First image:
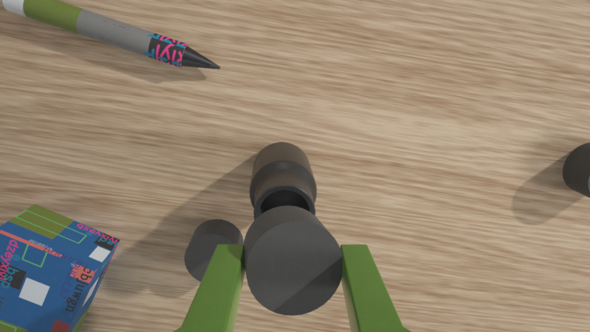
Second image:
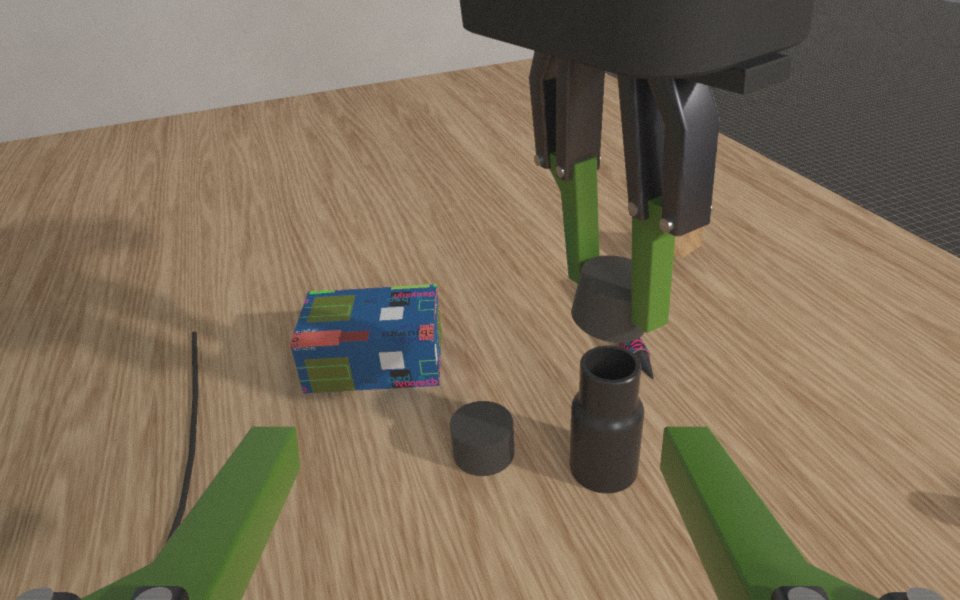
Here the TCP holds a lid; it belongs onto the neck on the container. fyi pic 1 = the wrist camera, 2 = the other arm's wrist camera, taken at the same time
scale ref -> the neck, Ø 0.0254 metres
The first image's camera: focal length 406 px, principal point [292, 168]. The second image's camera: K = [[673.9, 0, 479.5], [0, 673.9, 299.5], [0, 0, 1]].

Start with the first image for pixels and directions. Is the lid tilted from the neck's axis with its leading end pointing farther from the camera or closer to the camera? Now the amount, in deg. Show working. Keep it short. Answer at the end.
Leading end at [286, 247]
20 mm back along its center line: [295, 268]
If it were straight, that would be at [287, 277]
The difference has a component of 7.7 px closer to the camera
At about 2.9 px/mm, that's 7.7 / 2.9 = 2.7 mm
Its rear end leans asin(2.7 / 20) = 8° that way, so its leading end points farther from the camera
Final answer: Farther, 8°
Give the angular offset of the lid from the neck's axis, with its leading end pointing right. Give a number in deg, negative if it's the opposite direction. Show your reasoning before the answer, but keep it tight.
Leading end at [286, 247]
20 mm back along its center line: [295, 268]
If it were straight, that would be at [287, 277]
The difference has a component of 8.3 px right
At about 3.28 px/mm, that's 8.3 / 3.28 = 2.5 mm
Its rear end leans asin(2.5 / 20) = 7° that way, so its leading end points left
Final answer: -7
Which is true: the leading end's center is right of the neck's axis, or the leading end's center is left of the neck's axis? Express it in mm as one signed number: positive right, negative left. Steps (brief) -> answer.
Leading end at [286, 247], neck at [284, 214]
Gap along the axis ≈ 24.0 mm
Pushed straight on, it lands at [284, 219]
Its miss has a component of 0.7 px left
Scale that way ≈ 2.45 px/mm
Offset = 0.7 / 2.45 = 0.3 mm
Final answer: -0.3
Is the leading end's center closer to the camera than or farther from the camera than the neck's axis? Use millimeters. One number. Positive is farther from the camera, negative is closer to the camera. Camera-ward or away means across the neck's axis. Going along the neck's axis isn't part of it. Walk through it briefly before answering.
The first image: leading end at [286, 247], neck at [284, 214]
The second image: leading end at [608, 318], neck at [610, 363]
Let g be the gap along the axis, d the offset away from the first image's camera, and s the offset to the right in the first image
s ≈ -0.3 mm
In the first image it looks 11.6 mm out along the axis: 0.39 g + 0.92 d = 11.6
In the second image it looks 17.5 mm out along the axis: 0.77 g - 0.44 d - 0.46 s = 17.5
Solving: g = 24.0 mm, d = 2.5 mm
Final answer: 2.5
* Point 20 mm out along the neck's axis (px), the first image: [286, 235]
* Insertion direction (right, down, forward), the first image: [-0.04, -0.28, 0.96]
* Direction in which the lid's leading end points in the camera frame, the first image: [-0.16, -0.14, 0.98]
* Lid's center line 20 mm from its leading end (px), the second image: [620, 277]
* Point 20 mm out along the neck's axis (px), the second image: [613, 325]
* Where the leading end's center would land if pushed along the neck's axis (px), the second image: [605, 365]
